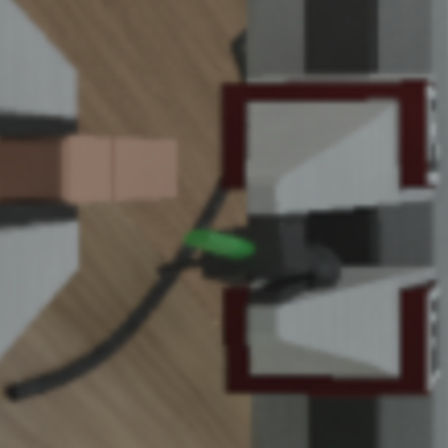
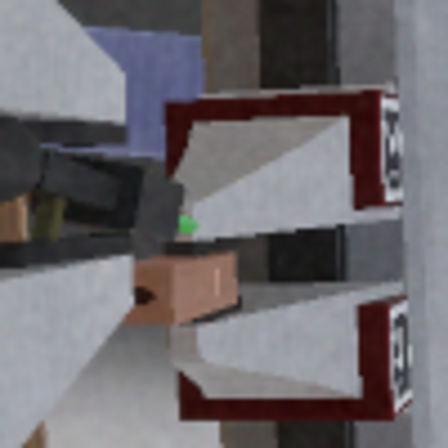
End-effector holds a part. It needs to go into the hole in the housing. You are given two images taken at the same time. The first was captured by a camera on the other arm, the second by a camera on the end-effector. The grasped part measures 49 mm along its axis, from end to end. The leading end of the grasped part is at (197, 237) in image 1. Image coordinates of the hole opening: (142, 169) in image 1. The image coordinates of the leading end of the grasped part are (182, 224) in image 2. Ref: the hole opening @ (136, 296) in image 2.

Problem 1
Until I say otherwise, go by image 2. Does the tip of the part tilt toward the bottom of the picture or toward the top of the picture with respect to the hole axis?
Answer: Down
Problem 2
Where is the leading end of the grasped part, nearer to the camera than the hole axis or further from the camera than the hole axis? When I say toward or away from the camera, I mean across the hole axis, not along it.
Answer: Nearer
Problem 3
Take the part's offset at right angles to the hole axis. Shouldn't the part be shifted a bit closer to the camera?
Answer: No
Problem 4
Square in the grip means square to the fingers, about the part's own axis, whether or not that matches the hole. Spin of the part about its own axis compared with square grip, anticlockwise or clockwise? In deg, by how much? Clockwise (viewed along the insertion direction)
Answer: Unclear from this view: probably between 19 degrees clockwise and 13 degrees anticlockwise. A closer look or another angle would help.
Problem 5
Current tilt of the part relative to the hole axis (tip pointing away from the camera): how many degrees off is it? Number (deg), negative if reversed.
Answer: 0
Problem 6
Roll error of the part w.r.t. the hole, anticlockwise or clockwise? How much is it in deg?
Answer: Can't tell exactly from this view: somewhere between 25 degrees clockwise and 7 degrees anticlockwise. A closer look or another angle would help.
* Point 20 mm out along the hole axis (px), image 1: (213, 168)
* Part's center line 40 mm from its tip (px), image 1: (303, 268)
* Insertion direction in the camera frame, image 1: [-0.27, 0.01, -0.96]
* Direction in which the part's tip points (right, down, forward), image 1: [-0.24, -0.15, -0.96]
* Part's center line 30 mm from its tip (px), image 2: (55, 179)
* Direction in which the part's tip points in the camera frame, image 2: [0.15, 0.15, 0.98]
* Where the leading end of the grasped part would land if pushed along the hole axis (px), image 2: (186, 224)
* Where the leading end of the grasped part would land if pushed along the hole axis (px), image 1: (193, 237)
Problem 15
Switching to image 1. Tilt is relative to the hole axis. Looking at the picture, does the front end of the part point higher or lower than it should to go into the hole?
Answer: higher
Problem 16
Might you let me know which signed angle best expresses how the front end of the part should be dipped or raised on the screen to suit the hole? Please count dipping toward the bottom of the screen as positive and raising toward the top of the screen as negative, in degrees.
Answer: +9°
